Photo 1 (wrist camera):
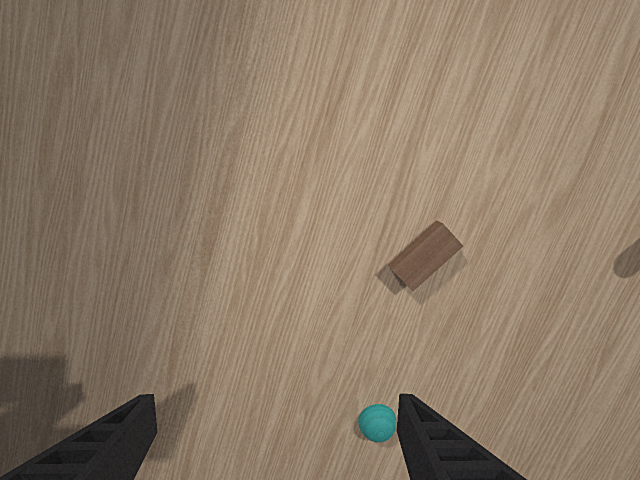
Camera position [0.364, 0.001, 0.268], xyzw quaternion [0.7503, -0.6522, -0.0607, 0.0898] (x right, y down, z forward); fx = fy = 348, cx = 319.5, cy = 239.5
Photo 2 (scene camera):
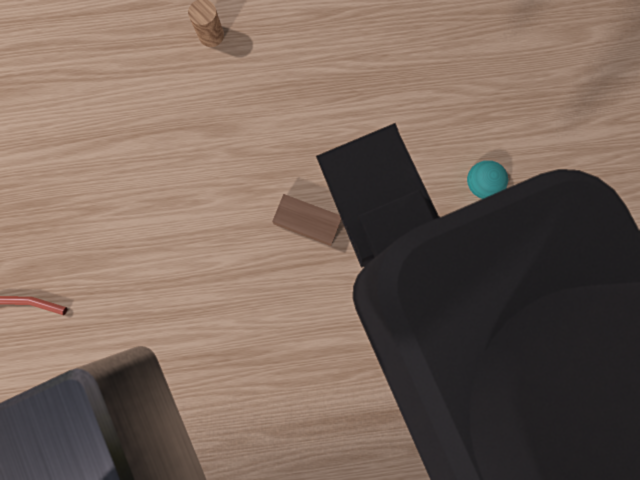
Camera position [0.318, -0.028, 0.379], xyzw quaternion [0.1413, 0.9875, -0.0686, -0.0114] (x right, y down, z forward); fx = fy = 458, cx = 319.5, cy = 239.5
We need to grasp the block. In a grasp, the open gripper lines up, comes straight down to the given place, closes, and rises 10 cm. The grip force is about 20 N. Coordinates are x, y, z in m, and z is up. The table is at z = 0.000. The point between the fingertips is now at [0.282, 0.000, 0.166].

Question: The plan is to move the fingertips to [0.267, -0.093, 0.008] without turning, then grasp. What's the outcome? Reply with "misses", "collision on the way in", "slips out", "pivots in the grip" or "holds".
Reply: misses

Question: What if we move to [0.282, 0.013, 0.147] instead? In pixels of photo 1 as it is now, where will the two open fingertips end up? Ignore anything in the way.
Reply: [143, 376] and [355, 376]

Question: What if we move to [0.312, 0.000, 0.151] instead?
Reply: [177, 310] and [404, 311]

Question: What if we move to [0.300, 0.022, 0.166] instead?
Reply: [89, 355] and [343, 355]

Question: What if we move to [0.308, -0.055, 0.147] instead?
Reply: [330, 333] and [542, 334]
